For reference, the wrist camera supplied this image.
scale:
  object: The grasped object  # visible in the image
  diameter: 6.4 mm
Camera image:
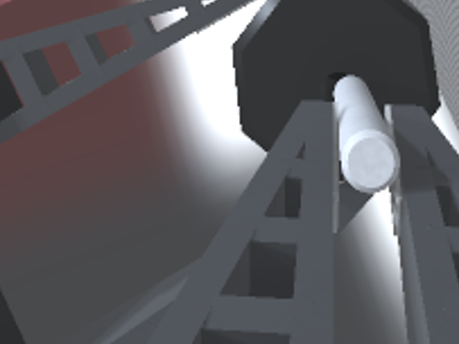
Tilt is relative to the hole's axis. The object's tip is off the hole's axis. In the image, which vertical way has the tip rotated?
Down

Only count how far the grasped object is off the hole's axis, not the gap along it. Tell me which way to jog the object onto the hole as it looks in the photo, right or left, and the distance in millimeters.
Left, 2 millimeters

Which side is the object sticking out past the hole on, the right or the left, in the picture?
right

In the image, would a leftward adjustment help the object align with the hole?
Yes
